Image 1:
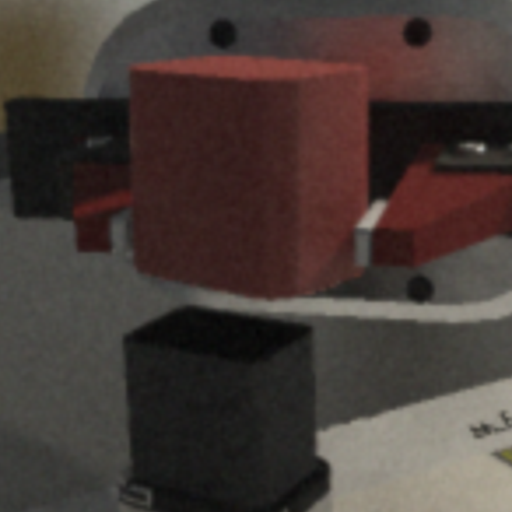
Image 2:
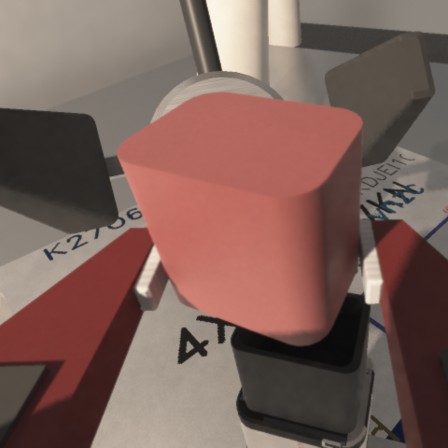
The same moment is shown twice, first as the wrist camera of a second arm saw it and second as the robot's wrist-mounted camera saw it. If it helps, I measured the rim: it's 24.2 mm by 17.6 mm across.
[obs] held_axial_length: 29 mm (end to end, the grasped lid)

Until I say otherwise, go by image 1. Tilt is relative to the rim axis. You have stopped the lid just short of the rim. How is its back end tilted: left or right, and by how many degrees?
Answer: Right, 2°
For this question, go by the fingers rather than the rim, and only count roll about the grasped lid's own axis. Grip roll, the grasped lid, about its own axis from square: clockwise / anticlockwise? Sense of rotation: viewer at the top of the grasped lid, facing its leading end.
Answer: Clockwise
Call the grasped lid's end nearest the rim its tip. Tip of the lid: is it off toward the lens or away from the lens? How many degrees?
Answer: Toward the lens, 2°
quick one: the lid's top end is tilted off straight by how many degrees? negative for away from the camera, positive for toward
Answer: -2°
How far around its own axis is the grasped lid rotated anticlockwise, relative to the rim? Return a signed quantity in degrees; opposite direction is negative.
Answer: -9
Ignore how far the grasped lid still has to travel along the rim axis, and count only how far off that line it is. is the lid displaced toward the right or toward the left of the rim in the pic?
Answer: toward the right
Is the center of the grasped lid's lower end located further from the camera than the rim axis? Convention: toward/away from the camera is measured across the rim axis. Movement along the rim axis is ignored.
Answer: No
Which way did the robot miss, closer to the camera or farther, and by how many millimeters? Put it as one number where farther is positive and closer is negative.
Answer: -4 mm
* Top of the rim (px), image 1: [218, 332]
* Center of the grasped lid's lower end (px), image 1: [248, 269]
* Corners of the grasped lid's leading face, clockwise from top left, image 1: [118, 269], [224, 239], [379, 270], [277, 306]
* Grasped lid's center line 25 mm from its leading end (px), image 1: [246, 93]
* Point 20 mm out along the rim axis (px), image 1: [211, 200]
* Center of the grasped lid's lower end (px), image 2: [269, 274]
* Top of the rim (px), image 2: [303, 320]
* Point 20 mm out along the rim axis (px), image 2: [297, 242]
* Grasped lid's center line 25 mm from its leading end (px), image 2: [248, 156]
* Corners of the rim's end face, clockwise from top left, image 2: [260, 276], [372, 296], [358, 377], [225, 347]
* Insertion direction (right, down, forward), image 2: [0.03, 0.82, 0.57]
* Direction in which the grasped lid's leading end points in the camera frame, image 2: [0.04, 0.79, 0.61]
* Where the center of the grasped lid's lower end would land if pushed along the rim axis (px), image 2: [274, 312]
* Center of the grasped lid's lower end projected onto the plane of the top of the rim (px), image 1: [251, 340]
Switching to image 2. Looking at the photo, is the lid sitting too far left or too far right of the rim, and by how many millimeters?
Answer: Too far left, 5 mm
